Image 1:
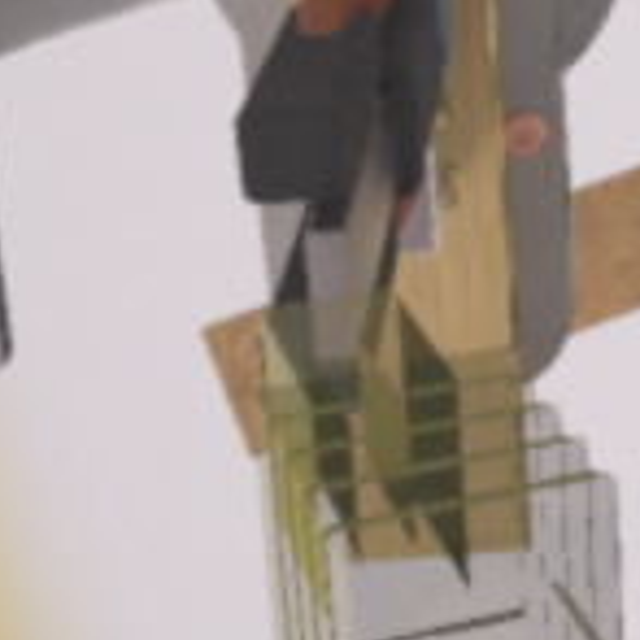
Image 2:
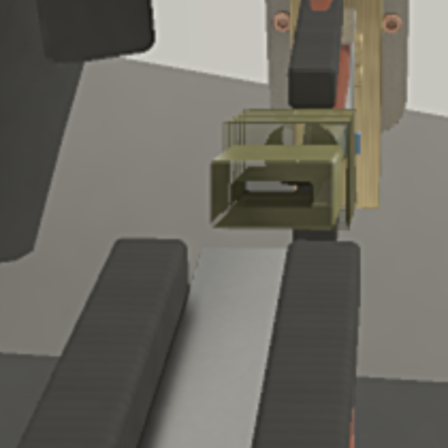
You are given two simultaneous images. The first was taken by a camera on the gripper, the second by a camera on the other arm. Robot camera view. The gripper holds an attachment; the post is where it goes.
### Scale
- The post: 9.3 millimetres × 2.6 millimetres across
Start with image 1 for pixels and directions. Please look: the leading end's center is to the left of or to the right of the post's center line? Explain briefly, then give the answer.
Leading end at (336, 406), post at (330, 296)
Gap along the axis ≈ 16.7 mm
Pushed straight on, it lands at (362, 301)
Its miss has a component of 32.0 px to the right
Scale that way ≈ 15.24 px/mm
Offset = 32.0 / 15.24 = 2.1 mm
So: Right
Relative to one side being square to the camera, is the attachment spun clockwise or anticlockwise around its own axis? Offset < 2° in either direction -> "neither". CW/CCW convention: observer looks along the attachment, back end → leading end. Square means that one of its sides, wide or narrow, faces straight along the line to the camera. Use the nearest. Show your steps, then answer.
Across its leading end, its midline runs from (269, 419) to (402, 394)
Square to the camera, that would run from (276, 440) to (396, 373)
So it's rolled about 22° clockwise
So: Clockwise
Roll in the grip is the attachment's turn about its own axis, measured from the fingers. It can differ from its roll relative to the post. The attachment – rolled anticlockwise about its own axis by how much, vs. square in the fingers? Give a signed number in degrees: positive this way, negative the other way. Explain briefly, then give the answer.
Across its leading end, its midline runs from (269, 419) to (402, 394)
Square in the fingers, that would run from (269, 420) to (402, 392)
So it's rolled about 2° clockwise
So: -2
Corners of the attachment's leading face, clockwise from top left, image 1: (258, 306), (394, 284), (409, 500), (279, 527)
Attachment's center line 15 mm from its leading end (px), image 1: (401, 518)
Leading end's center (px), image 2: (271, 194)
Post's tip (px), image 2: (247, 259)
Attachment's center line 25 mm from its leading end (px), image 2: (296, 162)
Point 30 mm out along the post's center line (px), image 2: (279, 128)
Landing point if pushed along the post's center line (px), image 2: (252, 277)
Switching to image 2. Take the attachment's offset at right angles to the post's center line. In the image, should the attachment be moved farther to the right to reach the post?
No
